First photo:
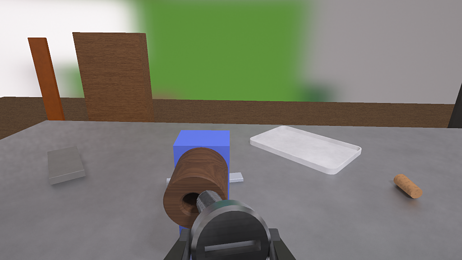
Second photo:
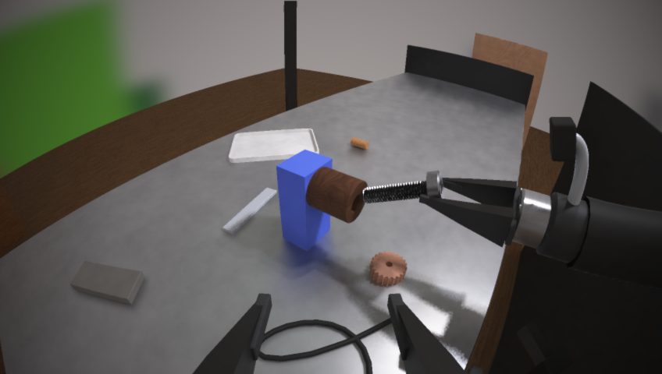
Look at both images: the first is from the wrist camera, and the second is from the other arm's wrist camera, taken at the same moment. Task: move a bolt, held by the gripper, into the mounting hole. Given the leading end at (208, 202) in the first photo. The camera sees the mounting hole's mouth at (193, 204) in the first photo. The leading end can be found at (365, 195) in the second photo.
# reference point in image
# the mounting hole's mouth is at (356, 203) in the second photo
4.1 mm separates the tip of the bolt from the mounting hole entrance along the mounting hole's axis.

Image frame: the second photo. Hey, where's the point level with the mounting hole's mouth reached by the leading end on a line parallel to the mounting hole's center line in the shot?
(362, 194)

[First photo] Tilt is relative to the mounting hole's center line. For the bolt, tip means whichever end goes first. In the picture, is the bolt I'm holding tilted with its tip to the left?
Yes

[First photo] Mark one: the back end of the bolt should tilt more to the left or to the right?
left

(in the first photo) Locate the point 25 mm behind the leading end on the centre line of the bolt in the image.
(212, 210)

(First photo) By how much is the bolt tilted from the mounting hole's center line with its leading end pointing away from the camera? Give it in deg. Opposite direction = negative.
25

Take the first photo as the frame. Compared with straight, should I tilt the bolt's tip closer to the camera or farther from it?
Closer to the camera.

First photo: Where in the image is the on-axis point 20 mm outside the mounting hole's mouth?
(190, 221)

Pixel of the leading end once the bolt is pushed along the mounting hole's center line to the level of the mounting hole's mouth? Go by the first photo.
(208, 198)

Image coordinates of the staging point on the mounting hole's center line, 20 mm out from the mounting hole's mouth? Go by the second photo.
(371, 209)

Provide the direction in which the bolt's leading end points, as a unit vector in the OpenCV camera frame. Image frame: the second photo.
[-0.87, 0.11, 0.48]

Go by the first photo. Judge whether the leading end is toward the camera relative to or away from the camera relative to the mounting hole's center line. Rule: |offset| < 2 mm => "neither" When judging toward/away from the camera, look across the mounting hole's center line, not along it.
Toward

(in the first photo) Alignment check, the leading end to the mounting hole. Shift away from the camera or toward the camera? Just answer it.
Away

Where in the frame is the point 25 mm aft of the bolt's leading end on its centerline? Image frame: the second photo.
(385, 193)

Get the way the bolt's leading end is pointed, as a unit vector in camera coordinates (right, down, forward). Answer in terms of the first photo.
[-0.21, 0.05, 0.98]

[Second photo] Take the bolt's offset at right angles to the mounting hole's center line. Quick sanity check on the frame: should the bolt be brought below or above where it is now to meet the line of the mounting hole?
Below

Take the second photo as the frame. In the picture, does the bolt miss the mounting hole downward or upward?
It misses upward in the picture.
